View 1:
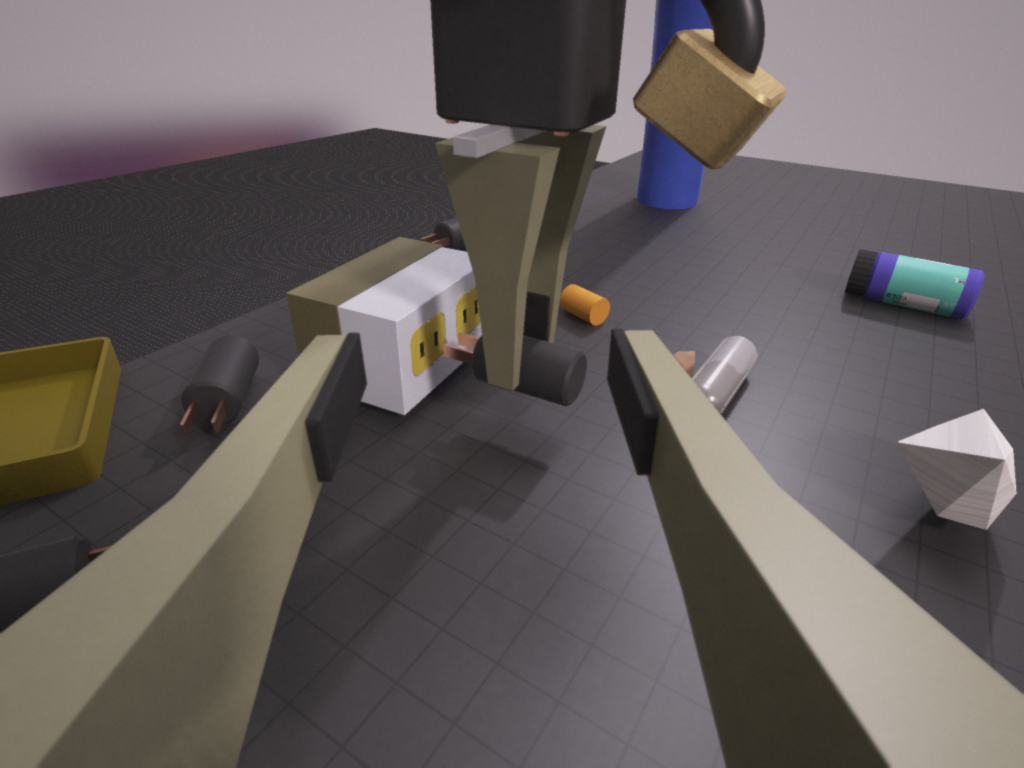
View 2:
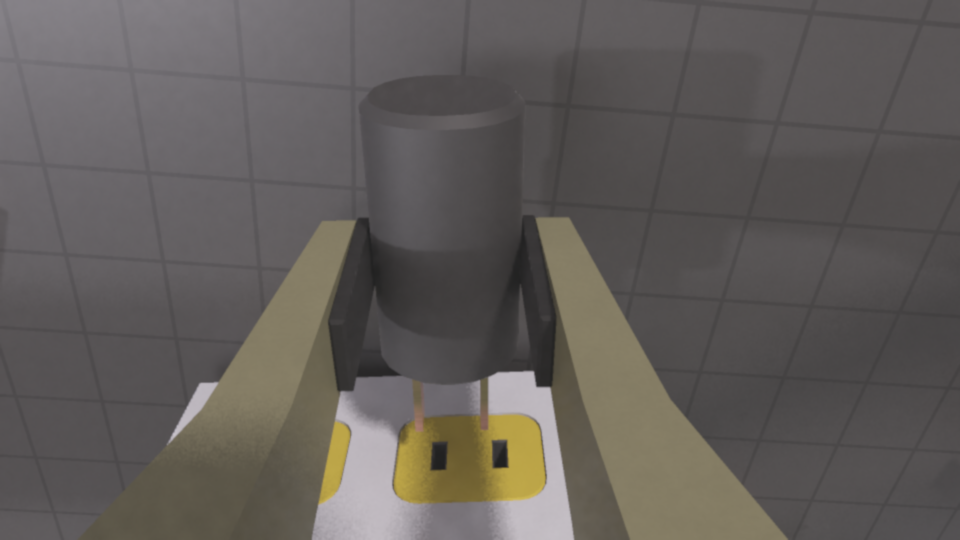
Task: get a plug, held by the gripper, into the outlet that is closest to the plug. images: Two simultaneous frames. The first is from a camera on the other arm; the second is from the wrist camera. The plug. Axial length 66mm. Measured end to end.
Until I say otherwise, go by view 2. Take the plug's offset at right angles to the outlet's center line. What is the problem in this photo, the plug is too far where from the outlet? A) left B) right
A

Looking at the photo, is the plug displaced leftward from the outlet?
Yes

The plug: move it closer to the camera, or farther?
Farther

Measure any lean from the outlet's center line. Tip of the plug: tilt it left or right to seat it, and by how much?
Right by 2.1°

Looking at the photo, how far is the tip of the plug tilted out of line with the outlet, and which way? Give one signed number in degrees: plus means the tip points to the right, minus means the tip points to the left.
-2.1°
